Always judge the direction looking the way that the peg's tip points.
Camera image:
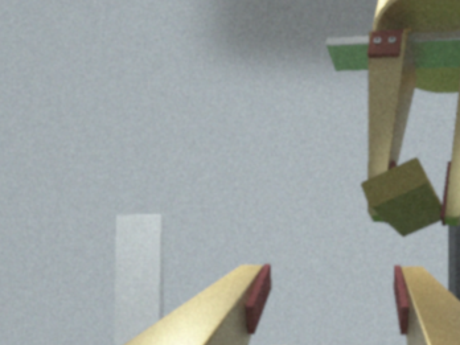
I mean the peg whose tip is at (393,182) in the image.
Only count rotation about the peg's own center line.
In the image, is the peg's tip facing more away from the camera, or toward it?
toward
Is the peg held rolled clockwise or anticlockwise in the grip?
clockwise
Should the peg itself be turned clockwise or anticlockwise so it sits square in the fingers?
anticlockwise
